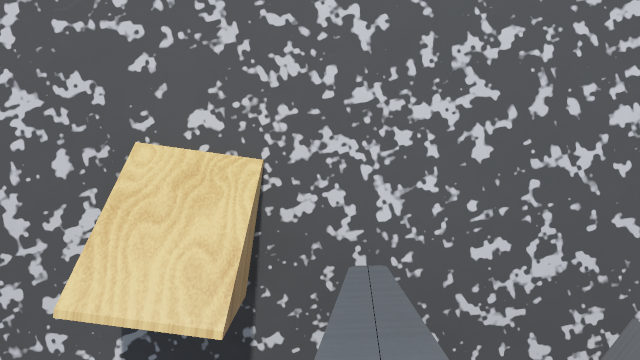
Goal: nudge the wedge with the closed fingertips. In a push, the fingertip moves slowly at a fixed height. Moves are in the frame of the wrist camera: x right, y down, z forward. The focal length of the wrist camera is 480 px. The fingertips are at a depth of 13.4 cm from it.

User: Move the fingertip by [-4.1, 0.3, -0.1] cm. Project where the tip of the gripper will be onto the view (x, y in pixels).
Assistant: [219, 281]

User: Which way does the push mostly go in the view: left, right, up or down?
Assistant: left

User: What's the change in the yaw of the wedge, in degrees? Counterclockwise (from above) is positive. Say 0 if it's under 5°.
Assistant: -25
